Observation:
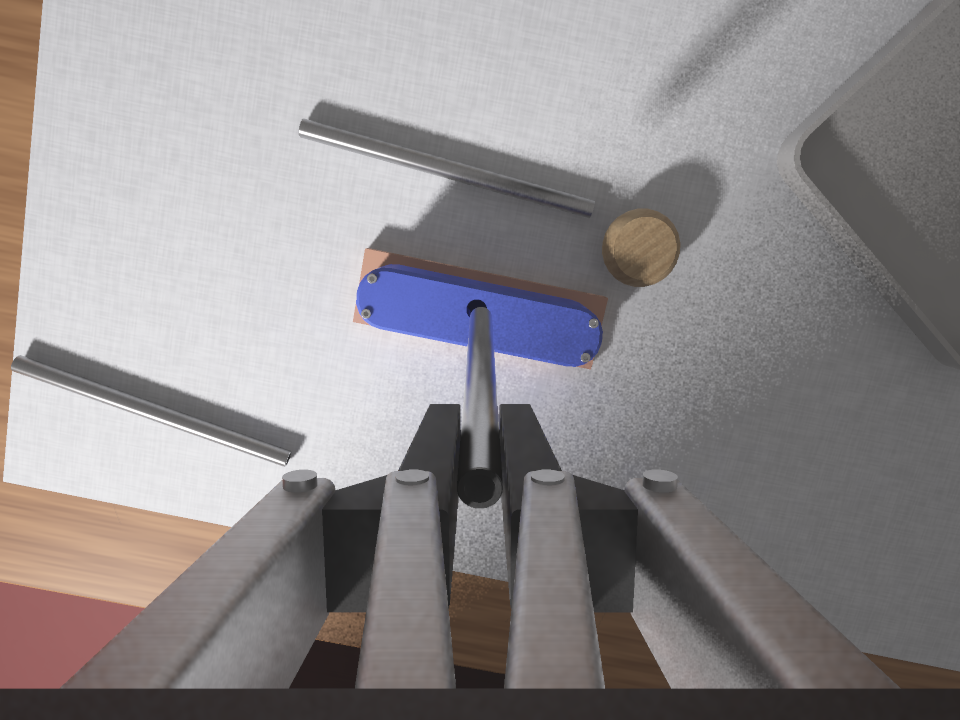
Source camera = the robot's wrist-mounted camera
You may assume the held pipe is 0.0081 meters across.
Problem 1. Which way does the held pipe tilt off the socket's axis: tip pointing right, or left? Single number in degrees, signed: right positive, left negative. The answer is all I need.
0
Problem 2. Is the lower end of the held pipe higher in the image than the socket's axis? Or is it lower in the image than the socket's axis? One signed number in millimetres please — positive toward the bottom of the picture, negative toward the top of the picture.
-0.4
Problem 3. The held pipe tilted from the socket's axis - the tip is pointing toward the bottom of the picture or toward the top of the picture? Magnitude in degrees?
up, 6°
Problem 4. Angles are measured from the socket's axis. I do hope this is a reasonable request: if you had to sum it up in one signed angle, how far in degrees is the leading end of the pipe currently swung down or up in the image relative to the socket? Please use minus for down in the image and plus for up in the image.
+6°
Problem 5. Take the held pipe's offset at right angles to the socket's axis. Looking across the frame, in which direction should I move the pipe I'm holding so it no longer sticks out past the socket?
To the left.
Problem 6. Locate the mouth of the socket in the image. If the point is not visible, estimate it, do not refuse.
(476, 309)
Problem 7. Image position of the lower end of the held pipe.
(481, 317)
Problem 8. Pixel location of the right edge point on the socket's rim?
(487, 309)
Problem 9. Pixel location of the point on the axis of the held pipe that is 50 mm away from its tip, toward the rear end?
(480, 357)
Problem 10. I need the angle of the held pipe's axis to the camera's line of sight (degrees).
13°
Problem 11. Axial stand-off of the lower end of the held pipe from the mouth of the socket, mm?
Can't tell exactly when looking along the axis: roughly 9 to 37 mm. A look from the side would settle it.
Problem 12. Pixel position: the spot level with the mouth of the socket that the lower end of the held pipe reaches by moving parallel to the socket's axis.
(480, 308)
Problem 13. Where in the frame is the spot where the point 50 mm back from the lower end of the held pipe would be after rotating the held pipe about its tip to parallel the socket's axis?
(481, 340)
